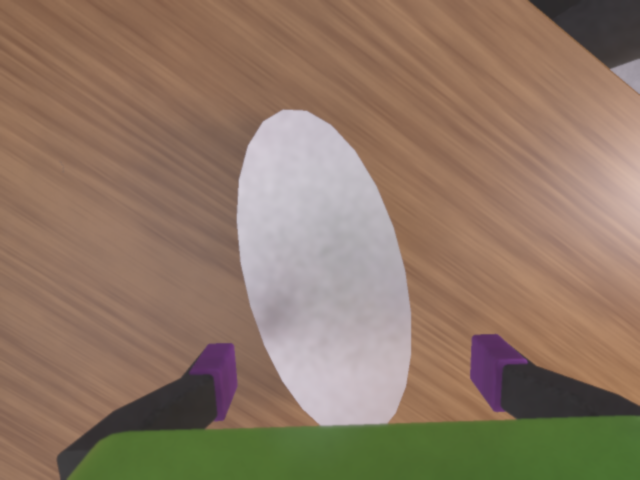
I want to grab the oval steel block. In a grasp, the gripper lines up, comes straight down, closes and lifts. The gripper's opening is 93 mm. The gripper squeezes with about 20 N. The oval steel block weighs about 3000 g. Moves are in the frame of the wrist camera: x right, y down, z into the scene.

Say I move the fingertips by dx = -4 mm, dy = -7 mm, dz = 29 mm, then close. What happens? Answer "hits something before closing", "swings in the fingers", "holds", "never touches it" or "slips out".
slips out
